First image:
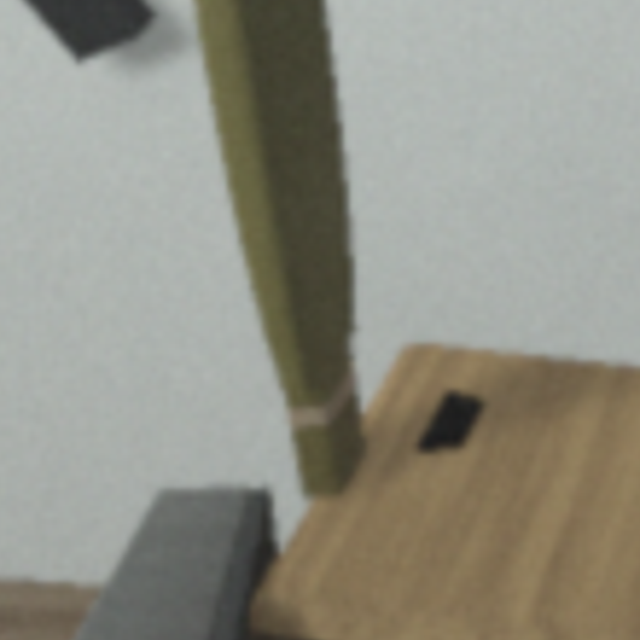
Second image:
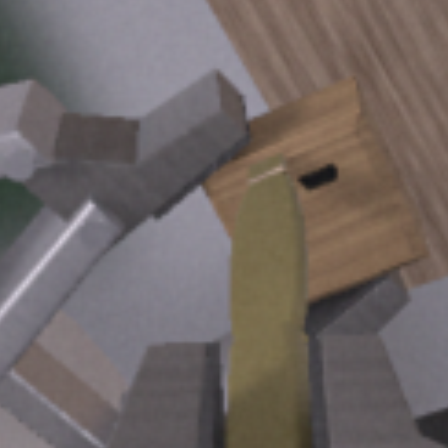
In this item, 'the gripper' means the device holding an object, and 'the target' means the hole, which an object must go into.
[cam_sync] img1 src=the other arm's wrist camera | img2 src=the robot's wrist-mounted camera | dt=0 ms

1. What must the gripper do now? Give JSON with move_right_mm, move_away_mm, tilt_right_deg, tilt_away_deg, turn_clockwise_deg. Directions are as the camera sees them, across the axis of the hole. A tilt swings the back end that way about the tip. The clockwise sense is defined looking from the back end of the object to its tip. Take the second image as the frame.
{"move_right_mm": 7.5, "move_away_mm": 2.3, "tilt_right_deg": -1, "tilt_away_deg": 1, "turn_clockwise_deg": 1}
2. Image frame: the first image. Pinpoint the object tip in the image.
(337, 471)
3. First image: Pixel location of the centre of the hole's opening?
(452, 422)
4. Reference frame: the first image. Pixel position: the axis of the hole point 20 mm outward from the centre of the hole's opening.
(417, 135)
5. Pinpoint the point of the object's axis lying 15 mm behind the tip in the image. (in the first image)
(302, 254)
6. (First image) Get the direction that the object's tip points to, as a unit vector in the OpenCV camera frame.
[0.06, 0.88, 0.48]
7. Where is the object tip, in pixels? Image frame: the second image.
(268, 165)
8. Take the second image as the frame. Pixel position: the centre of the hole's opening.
(319, 177)
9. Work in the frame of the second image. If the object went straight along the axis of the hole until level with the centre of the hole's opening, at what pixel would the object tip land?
(268, 164)
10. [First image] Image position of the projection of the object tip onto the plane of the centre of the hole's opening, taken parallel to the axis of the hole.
(337, 474)
